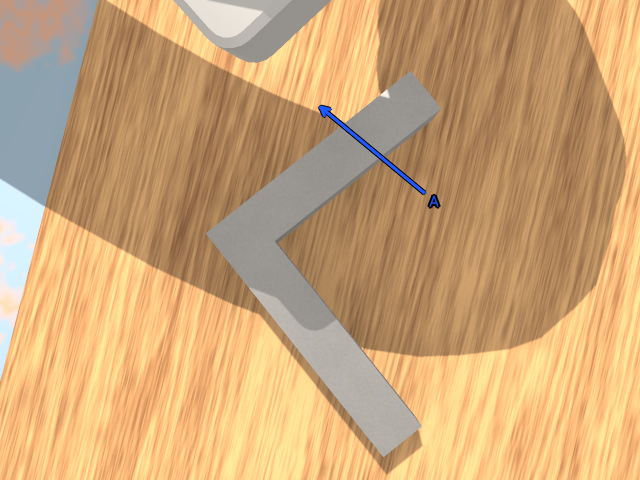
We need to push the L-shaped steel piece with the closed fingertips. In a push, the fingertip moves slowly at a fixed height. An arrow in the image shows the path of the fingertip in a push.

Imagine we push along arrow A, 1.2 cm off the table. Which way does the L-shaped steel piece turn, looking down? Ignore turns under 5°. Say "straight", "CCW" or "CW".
CCW

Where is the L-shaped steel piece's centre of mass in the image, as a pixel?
(325, 255)
